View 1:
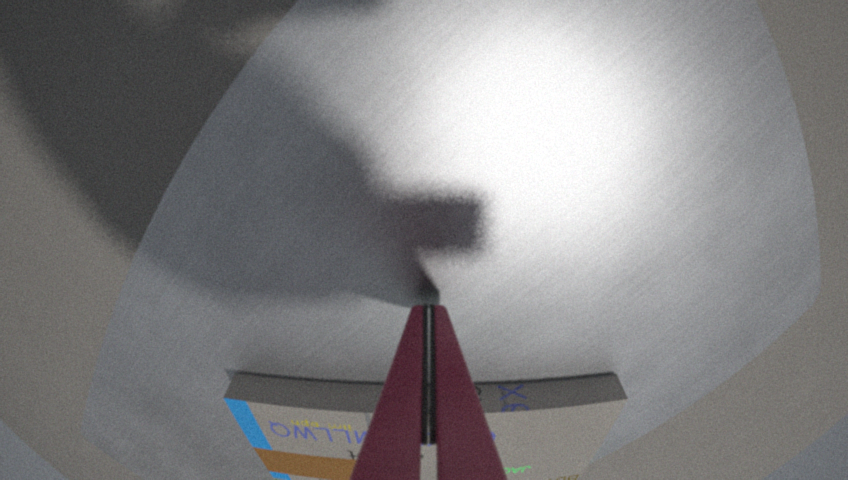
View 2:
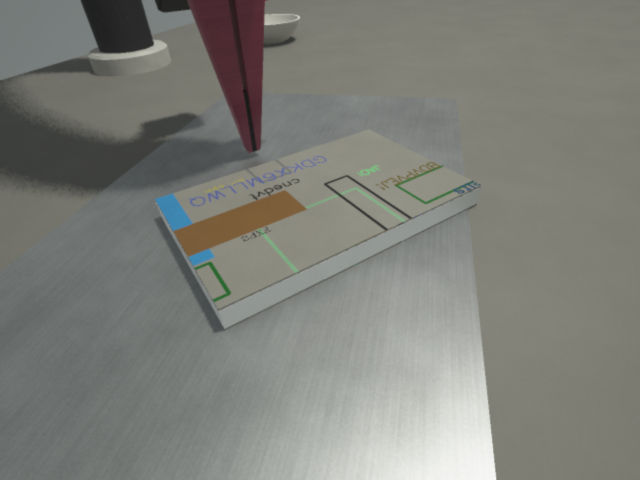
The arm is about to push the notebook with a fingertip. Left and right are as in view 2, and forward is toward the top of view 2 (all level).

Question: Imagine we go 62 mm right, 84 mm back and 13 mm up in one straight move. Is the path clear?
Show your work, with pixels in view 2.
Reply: Path of the gripper's tip: [253, 150] to [355, 197]
Height above the table: 4 mm to 17 mm
After 34 mm, a finger hits the notebook at [279, 158].
Answer: No
